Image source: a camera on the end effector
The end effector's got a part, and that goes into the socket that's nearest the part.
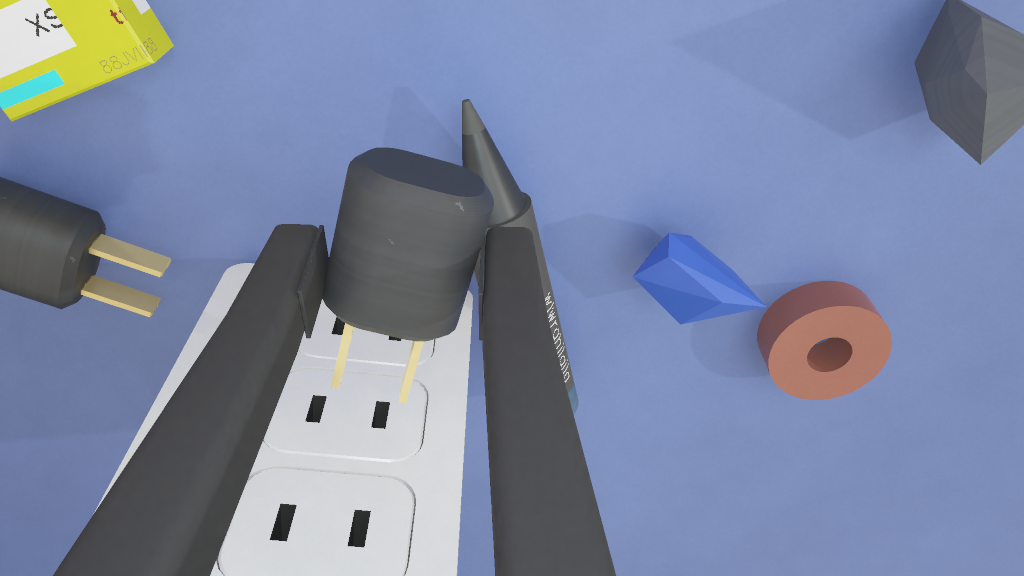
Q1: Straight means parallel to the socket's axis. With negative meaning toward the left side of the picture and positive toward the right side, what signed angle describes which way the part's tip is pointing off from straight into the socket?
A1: -10°

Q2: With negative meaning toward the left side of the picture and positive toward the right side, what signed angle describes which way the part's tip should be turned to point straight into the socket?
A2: +10°

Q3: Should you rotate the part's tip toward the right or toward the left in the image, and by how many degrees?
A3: Toward the right, 10°

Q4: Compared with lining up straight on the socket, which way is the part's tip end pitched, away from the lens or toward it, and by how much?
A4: Toward the lens, 5°

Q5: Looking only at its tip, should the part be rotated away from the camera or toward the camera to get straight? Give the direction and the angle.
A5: Away from the camera, 5°

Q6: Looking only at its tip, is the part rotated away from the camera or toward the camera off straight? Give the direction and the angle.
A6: Toward the camera, 5°

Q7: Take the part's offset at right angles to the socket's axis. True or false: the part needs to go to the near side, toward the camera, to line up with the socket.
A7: False

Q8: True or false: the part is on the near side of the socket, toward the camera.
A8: True

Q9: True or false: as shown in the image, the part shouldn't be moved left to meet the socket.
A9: False

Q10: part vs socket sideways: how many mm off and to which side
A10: 4.0 mm, right

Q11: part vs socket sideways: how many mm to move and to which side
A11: 4.0 mm, left
